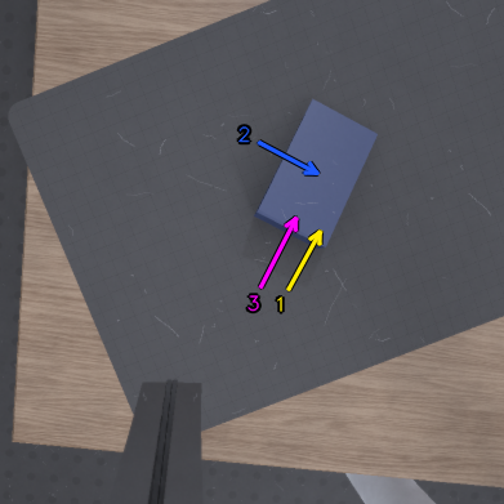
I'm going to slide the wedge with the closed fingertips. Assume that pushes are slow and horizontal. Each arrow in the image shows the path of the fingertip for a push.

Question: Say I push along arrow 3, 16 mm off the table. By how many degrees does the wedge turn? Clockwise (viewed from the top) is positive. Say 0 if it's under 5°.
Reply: 0
